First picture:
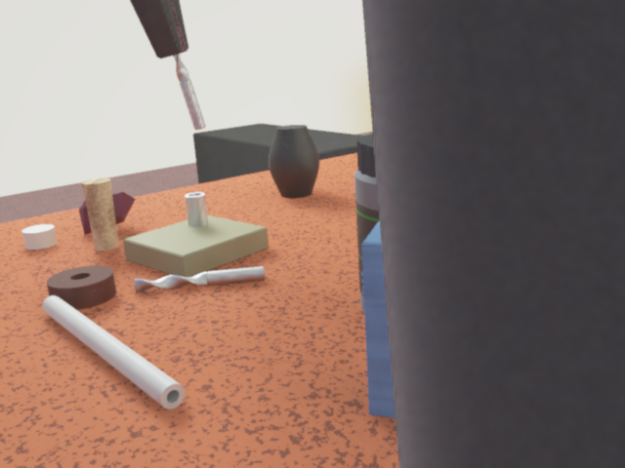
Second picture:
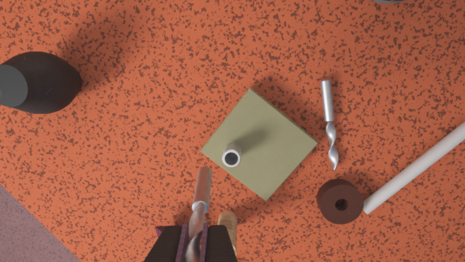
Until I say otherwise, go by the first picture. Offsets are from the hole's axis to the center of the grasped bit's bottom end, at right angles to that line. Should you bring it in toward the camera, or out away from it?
In toward the camera
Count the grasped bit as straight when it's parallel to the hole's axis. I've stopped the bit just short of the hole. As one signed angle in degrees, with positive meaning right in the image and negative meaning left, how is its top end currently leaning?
-12°
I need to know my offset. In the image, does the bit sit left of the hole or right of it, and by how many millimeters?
Right of it, 7.8 mm
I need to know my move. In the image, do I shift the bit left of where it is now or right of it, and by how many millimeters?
Left of it, 7.8 mm
